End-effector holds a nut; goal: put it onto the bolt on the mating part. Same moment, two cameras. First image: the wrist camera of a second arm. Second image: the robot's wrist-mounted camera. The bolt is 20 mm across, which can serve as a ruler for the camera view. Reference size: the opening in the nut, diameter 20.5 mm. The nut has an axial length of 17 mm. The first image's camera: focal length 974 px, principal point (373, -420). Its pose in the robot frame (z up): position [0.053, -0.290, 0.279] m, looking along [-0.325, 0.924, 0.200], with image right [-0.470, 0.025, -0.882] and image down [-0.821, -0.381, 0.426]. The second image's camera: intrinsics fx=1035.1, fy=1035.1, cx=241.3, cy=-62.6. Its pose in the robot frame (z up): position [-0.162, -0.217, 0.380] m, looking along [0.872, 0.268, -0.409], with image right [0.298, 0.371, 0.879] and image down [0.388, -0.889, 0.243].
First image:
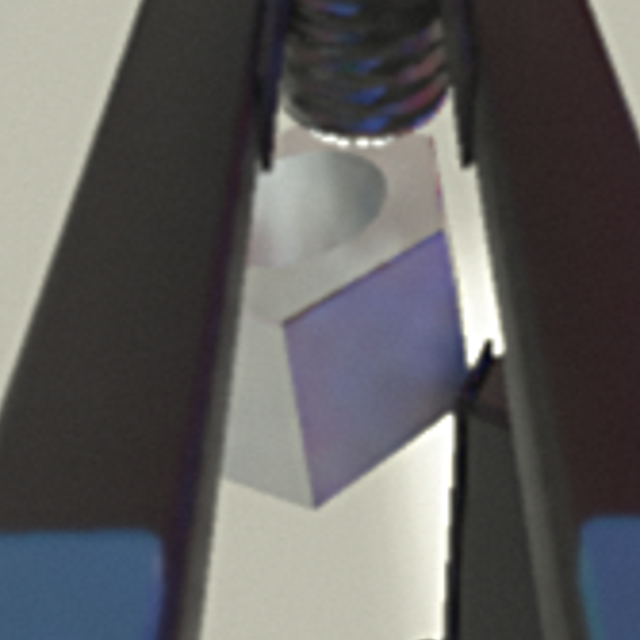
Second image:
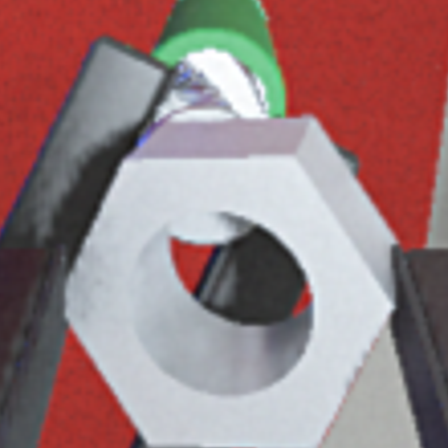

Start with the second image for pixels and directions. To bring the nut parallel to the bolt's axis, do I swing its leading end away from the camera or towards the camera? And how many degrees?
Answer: Away, 2 degrees

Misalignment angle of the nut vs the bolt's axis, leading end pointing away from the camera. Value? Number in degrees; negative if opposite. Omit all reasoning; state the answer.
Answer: -2

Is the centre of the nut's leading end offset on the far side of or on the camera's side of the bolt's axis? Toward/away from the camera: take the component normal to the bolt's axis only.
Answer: Far side

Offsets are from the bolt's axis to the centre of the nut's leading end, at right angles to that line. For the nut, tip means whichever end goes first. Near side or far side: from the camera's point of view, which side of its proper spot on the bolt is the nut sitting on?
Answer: Far side

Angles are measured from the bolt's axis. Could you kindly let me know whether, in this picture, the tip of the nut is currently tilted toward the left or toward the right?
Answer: The tip is tilted toward the right.

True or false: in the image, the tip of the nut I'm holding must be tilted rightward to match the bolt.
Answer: False
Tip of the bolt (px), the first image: (363, 91)
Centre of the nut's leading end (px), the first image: (296, 203)
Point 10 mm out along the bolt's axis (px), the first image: (365, 174)
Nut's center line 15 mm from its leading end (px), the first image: (320, 340)
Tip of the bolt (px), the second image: (203, 175)
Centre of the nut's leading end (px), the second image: (248, 245)
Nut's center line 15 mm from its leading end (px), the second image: (223, 296)
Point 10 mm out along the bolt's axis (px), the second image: (201, 197)
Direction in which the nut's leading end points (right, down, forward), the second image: [0.19, -0.08, 0.98]
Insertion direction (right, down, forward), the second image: [-0.01, -0.04, 1.00]
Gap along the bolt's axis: 11.5 mm
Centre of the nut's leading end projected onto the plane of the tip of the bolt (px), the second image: (247, 216)
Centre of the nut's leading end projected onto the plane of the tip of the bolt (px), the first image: (294, 106)

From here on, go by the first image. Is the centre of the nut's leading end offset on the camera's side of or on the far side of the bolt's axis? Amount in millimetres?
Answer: Camera's side, 2.2 mm

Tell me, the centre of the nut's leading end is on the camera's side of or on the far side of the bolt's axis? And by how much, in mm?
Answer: Camera's side, 2.2 mm
